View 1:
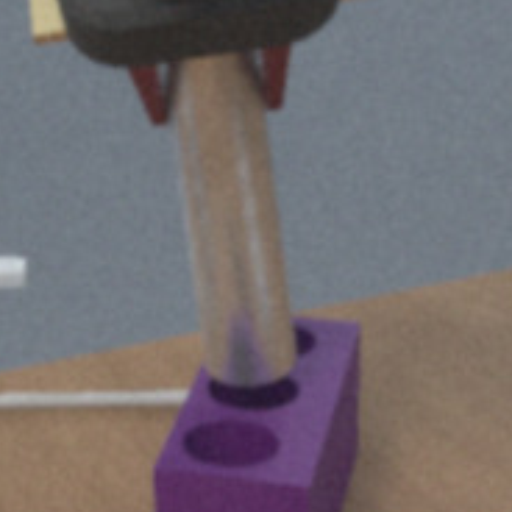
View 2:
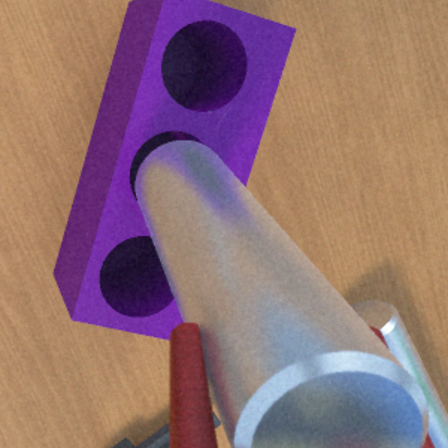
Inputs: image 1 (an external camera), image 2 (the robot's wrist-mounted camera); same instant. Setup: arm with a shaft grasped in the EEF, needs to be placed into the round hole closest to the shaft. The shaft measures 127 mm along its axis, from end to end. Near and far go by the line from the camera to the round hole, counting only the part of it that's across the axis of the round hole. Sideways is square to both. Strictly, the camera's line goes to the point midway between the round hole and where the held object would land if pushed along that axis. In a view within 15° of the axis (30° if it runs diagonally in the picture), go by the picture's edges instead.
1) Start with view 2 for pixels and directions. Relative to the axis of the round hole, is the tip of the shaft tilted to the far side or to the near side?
Far side
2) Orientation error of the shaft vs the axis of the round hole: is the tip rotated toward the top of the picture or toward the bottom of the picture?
Up
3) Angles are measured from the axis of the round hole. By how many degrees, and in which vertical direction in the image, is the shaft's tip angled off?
10.6° up
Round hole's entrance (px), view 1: (252, 389)
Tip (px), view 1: (251, 363)
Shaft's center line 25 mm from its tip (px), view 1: (242, 302)
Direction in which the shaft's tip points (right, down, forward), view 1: [0.21, 0.86, 0.46]
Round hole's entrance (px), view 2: (172, 174)
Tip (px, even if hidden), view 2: (179, 182)
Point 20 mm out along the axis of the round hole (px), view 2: (191, 184)
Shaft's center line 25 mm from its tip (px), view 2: (195, 208)
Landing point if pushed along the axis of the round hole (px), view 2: (170, 177)
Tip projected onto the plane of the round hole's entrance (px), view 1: (251, 390)
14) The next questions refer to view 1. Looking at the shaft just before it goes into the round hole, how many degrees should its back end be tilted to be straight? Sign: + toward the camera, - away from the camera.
-9.0°
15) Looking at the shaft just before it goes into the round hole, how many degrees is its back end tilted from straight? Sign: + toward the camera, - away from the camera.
+9.0°
